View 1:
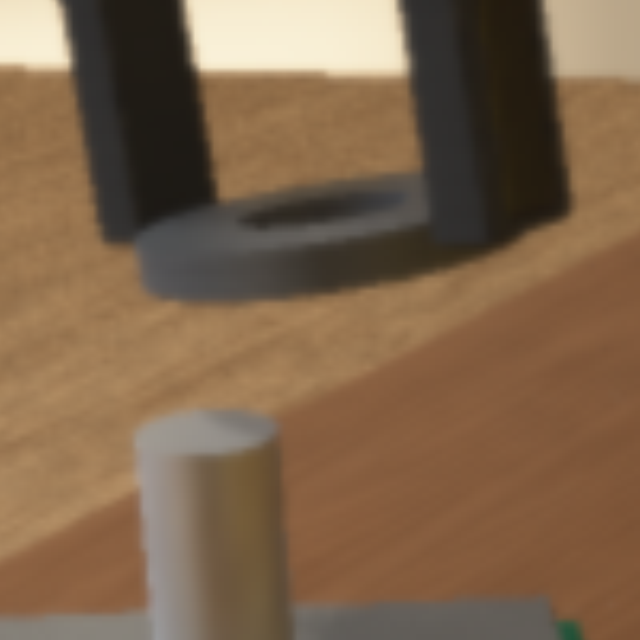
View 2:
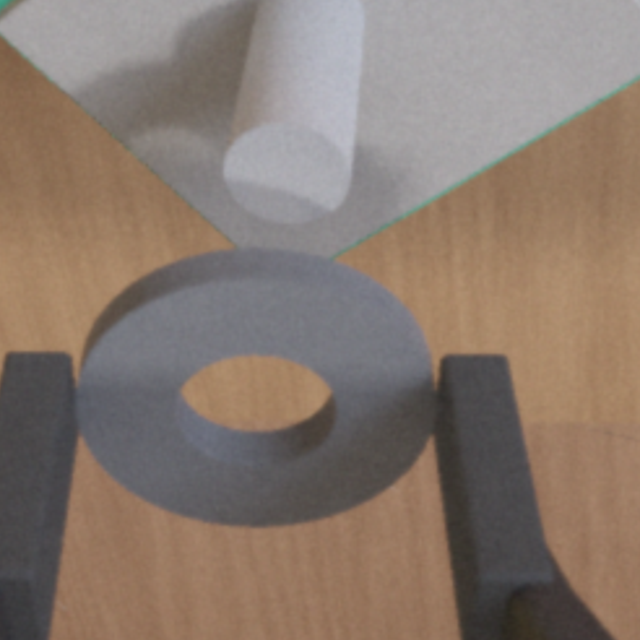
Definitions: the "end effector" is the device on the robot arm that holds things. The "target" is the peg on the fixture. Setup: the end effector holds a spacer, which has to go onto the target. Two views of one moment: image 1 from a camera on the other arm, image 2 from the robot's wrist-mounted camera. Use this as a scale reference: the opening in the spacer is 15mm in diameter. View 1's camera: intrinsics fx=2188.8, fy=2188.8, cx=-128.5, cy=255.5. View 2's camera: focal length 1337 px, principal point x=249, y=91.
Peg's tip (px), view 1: x=206, y=431
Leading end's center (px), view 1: x=330, y=257
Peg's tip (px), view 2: x=286, y=174
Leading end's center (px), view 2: x=256, y=377
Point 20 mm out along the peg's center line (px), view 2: x=264, y=323
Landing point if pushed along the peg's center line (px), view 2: x=269, y=290
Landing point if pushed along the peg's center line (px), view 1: x=339, y=387
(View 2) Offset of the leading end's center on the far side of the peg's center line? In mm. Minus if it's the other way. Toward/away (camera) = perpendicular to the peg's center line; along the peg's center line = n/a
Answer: 15
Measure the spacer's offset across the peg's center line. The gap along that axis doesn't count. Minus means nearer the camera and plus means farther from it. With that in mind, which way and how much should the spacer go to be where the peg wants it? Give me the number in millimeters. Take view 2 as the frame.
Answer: -15 mm
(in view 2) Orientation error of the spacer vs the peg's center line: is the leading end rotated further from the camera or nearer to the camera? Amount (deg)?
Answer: Further, 1°
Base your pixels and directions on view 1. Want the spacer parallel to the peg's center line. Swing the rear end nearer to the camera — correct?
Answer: Yes
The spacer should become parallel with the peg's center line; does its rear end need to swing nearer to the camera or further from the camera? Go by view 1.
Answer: Nearer
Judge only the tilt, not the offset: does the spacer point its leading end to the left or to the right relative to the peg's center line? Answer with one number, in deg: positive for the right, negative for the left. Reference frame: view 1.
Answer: 5
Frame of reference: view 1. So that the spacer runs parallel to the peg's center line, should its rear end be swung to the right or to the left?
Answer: Right
